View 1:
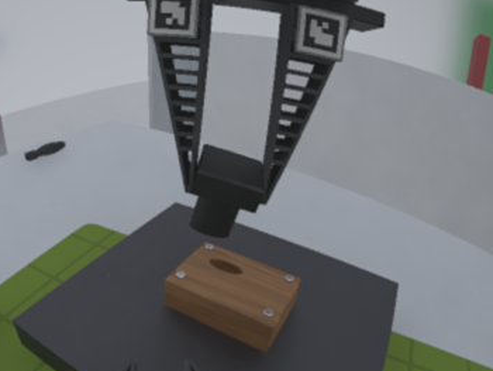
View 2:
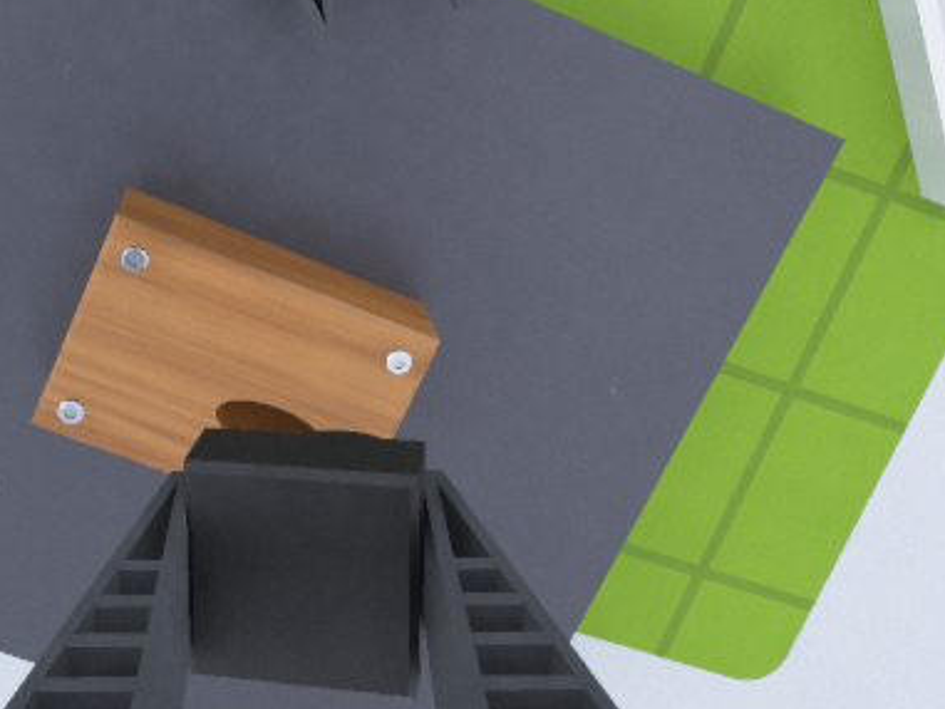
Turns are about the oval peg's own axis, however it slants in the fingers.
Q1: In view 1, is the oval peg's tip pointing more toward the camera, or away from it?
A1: away
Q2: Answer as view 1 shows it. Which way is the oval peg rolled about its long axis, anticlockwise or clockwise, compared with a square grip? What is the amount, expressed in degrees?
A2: 0.1° clockwise
